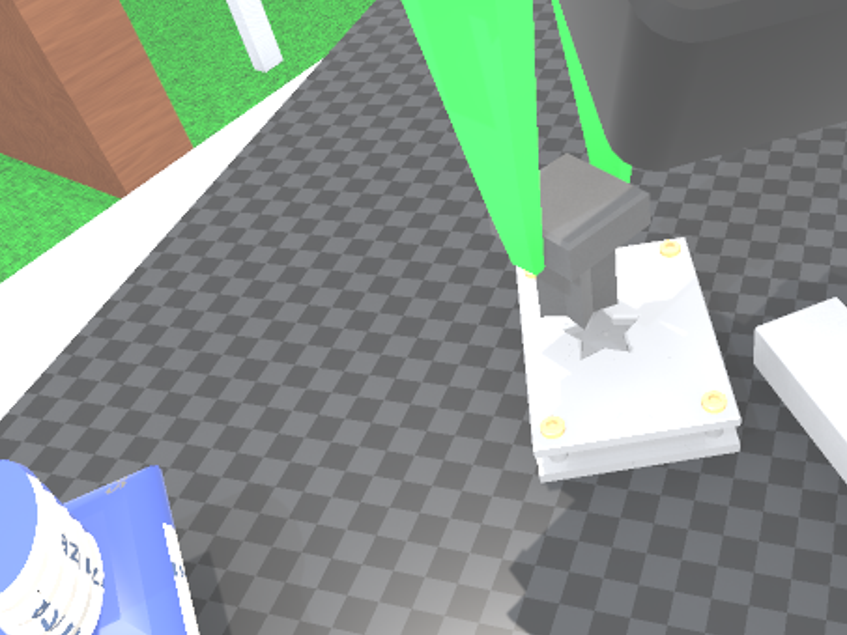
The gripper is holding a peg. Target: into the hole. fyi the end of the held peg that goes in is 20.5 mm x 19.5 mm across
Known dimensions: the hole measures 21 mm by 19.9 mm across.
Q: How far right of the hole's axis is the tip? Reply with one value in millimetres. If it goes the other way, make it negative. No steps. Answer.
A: -5.4
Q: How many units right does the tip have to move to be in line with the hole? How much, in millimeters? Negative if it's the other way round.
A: 5.4
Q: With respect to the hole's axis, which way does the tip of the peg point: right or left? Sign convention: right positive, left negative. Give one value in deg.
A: -3
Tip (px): (577, 302)
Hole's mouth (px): (601, 330)
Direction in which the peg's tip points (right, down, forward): [0.06, 0.69, 0.72]
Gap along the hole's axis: 12.1 mm
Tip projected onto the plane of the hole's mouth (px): (582, 334)
